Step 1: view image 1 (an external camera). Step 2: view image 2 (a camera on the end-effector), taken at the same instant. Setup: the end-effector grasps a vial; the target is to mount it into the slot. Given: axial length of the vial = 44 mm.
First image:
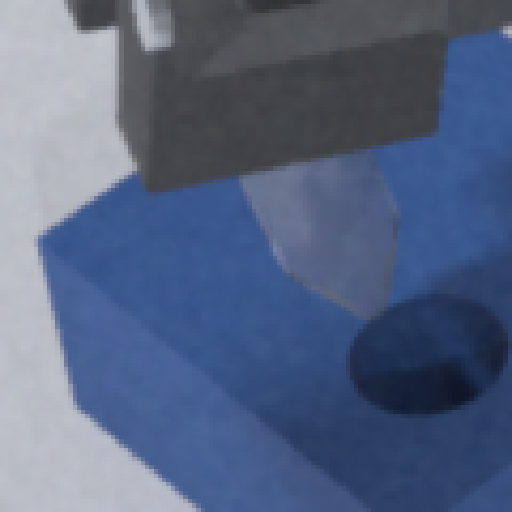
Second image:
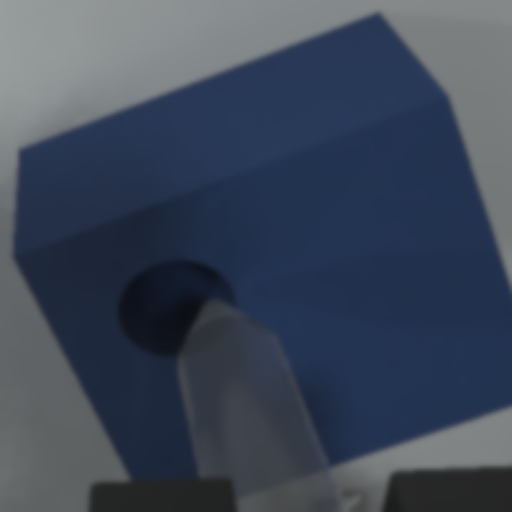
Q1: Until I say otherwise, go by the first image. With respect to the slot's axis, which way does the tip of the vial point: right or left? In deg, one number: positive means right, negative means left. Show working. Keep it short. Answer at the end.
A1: Tip at [372, 306]
10 mm back along its center line: [335, 230]
If it were straight, that would be at [357, 220]
The difference has a component of 22.3 px left
At about 12.43 px/mm, that's 22.3 / 12.43 = 1.8 mm
Its back end leans asin(1.8 / 10) = 10° that way, so its tip points right
=> +10
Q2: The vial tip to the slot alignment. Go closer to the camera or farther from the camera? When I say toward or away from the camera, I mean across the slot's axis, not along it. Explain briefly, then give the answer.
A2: The first image: tip at [372, 306], slot at [428, 354]
The second image: tip at [214, 310], slot at [177, 309]
Let g be the gap along the axis, d the offset away from the first image's camera, and s the offset to the right in the first image
s ≈ -3.8 mm
In the first image it looks 4.7 mm out along the axis: 0.69 g + 0.72 d = 4.7
In the second image it looks 3.9 mm across the axis (right is positive): 0.94 d - 0.35 s = 3.9
Solving: g = 4.0 mm, d = 2.7 mm
=> Closer
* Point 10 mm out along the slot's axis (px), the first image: [413, 269]
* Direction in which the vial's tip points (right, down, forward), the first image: [0.23, 0.75, 0.62]
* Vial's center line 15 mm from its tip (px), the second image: [243, 405]
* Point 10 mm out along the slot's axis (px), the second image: [190, 382]
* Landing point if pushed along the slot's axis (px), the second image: [208, 285]
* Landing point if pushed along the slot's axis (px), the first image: [378, 339]
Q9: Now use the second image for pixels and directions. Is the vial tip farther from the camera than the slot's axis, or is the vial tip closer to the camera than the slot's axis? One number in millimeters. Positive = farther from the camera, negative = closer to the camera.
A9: -2.5
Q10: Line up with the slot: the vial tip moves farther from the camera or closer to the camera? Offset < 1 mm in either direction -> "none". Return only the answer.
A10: Farther
